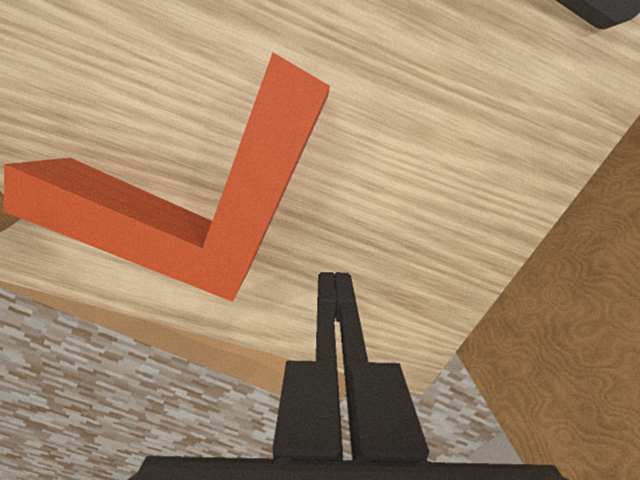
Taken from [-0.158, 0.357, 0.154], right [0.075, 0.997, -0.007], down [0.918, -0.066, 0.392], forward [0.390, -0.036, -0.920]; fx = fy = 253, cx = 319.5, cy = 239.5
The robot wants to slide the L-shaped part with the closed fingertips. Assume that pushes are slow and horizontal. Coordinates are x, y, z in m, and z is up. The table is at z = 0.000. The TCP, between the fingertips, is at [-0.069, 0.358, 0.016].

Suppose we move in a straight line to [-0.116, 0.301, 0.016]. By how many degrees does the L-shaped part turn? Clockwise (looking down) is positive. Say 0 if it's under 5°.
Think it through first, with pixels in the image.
The push goes from [333, 282] to [229, 219].
In the image, it goes mostly left.
The center of mass is at [199, 205].
The push's line passes through the center of mass.
Pushing left, through the center of mass, slides it with almost no turn.
Answer: 0

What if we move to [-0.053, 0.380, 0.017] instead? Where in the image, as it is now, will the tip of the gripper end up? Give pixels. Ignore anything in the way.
[369, 302]

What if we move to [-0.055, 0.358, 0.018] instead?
[335, 302]

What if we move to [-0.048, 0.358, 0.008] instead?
[335, 302]
